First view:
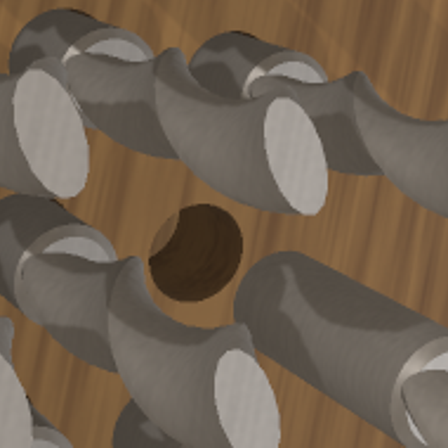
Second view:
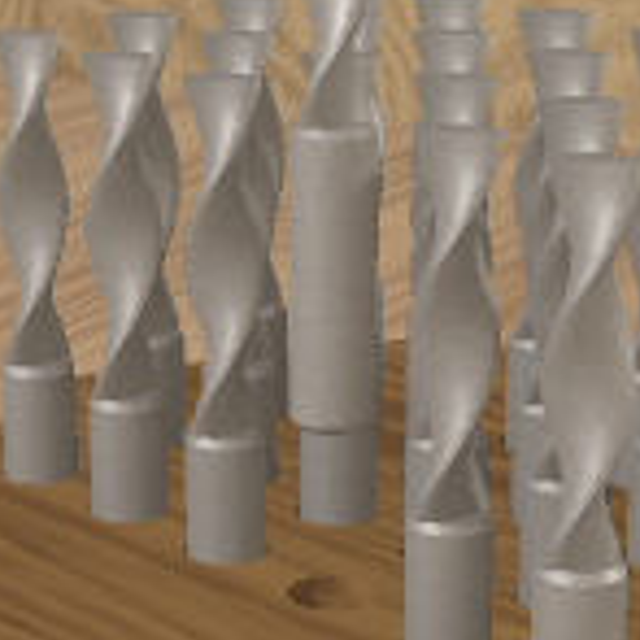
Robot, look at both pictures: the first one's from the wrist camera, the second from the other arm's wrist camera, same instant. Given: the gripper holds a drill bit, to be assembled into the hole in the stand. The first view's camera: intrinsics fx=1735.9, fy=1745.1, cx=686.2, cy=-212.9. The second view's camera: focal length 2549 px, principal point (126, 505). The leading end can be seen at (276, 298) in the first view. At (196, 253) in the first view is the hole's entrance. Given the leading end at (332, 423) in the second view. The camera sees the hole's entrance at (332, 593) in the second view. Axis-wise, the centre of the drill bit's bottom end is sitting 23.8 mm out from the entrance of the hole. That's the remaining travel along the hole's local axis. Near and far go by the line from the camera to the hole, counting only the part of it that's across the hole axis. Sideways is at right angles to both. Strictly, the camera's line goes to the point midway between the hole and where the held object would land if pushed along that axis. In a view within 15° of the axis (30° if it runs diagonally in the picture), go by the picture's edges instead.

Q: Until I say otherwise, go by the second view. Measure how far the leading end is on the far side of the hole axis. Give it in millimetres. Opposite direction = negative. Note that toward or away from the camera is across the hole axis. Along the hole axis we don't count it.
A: 0
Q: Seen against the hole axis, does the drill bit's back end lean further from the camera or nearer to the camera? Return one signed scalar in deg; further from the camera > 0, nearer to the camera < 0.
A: 0
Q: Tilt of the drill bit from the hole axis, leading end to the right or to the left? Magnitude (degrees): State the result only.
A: 0°
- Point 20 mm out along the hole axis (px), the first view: (262, 291)
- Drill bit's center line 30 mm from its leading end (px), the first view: (402, 371)
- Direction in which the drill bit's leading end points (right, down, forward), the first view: [-0.60, 0.00, 0.80]
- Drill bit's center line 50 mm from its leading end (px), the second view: (334, 36)
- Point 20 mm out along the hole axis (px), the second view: (332, 450)
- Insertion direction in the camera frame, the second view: [0.03, 0.93, 0.36]
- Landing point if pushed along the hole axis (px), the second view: (332, 593)
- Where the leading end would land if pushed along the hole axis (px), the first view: (197, 252)
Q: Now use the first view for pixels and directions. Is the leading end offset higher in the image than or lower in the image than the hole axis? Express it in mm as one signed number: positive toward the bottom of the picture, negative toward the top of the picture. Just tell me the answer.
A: 0
